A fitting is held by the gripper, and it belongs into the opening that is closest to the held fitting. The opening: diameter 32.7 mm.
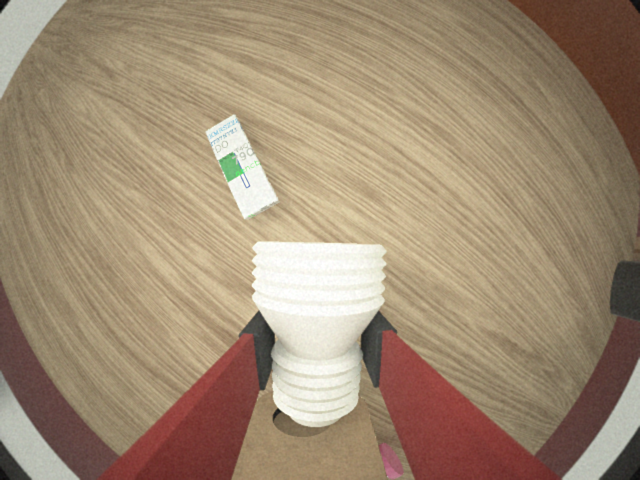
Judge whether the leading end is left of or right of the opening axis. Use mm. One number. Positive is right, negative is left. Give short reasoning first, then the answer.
Leading end at [315, 409], opening at [302, 417]
Gap along the axis ≈ 7.3 mm
Pushed straight in, it lands at [315, 419]
Its miss has a component of 13.0 px right
Scale that way ≈ 1.86 px/mm
Offset = 13.0 / 1.86 = 7.0 mm
So: 7.0

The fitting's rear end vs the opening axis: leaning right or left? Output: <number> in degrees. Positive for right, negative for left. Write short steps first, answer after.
Leading end at [315, 409]
50 mm back along its center line: [317, 324]
If it were straight, that would be at [314, 324]
The difference has a component of 2.8 px right
At about 2.21 px/mm, that's 2.8 / 2.21 = 1.3 mm
Its rear end leans asin(1.3 / 50) = 1° that way, so its leading end points left
So: 1

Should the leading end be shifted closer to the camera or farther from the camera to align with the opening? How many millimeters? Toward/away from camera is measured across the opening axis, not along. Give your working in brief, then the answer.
Leading end at [315, 409], opening at [302, 417]
Gap along the axis ≈ 7.3 mm
Pushed straight in, it lands at [315, 419]
Its miss has a component of 2.1 px closer to the camera
Scale that way ≈ 1.13 px/mm
Offset = 2.1 / 1.13 = 1.9 mm
So: Farther, 1.9 mm

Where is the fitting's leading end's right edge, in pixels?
[342, 408]

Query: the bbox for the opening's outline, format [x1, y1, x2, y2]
[272, 400, 332, 437]

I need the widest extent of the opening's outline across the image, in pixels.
60 px

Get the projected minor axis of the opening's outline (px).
37 px

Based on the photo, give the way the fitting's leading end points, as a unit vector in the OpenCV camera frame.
[-0.03, 1.00, 0.00]

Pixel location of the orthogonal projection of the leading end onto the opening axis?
[302, 407]

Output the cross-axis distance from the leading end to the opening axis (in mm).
7.2 mm

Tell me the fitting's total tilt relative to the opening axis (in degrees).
1 degree
